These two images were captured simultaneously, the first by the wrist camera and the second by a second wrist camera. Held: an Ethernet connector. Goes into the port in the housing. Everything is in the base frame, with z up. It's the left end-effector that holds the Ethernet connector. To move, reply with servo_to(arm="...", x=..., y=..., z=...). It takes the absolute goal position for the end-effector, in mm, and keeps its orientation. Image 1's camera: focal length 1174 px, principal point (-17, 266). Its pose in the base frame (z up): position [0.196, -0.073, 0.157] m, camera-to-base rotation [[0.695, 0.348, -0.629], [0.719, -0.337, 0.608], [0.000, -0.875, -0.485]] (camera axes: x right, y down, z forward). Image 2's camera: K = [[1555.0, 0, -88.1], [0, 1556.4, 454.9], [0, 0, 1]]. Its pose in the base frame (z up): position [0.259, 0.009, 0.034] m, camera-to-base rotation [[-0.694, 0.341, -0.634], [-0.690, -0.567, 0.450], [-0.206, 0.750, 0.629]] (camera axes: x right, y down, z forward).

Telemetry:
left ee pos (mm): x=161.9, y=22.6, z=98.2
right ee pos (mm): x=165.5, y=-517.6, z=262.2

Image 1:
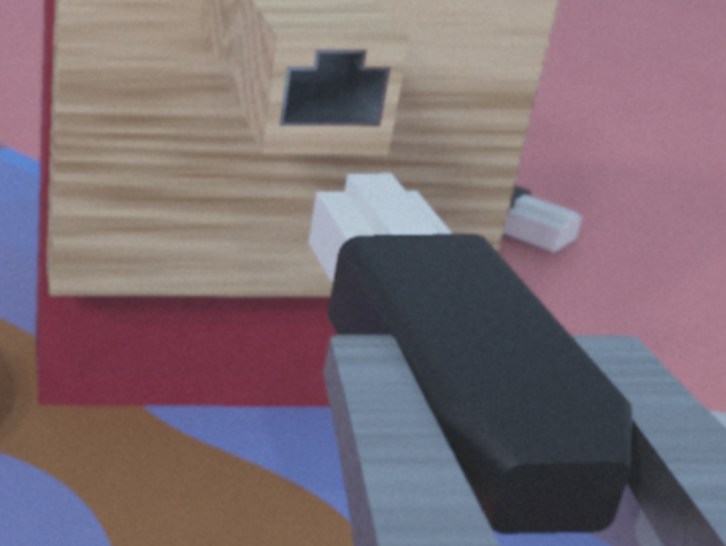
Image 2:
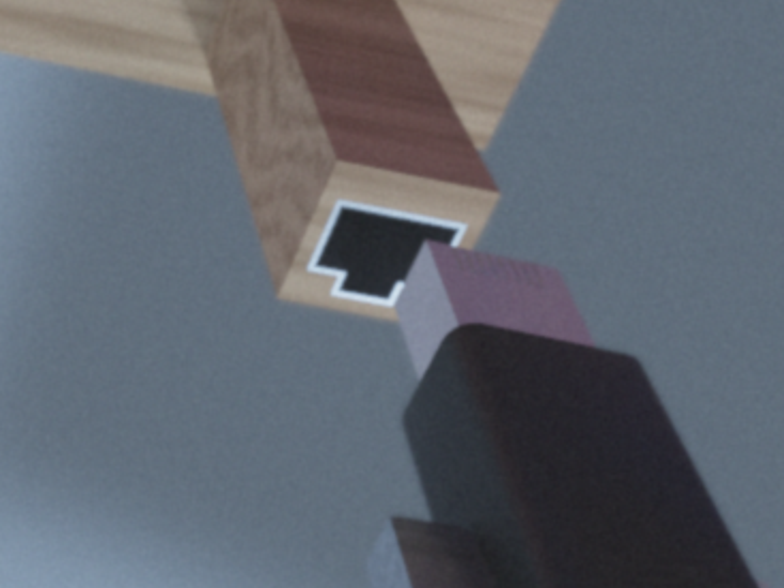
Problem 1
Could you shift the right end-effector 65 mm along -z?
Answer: servo_to(arm="right", x=165.5, y=-517.6, z=197.2)
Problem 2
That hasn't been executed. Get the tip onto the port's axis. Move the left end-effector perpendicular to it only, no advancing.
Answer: servo_to(arm="left", x=162.1, y=22.8, z=106.1)
